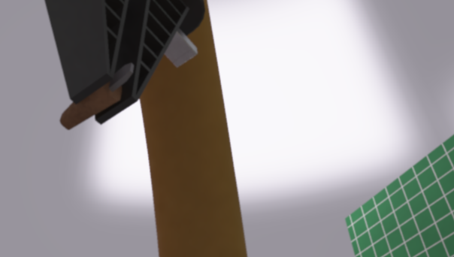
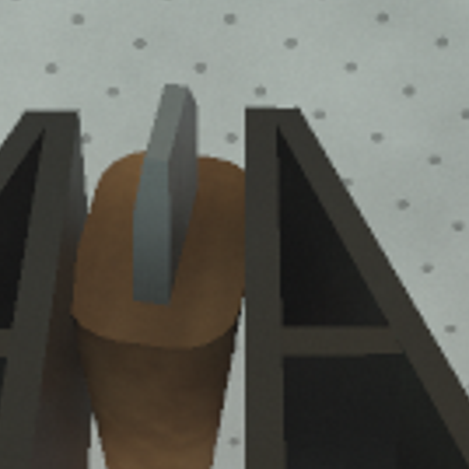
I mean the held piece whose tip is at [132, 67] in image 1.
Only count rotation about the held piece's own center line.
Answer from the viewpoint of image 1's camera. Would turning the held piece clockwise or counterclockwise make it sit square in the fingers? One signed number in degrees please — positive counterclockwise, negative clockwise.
9
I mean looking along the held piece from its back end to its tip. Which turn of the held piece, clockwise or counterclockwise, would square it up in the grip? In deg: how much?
clockwise, 9 deg
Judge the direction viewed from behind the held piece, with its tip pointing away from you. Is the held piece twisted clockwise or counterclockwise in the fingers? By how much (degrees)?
counterclockwise, 9 deg
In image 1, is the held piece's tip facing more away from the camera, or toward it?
toward
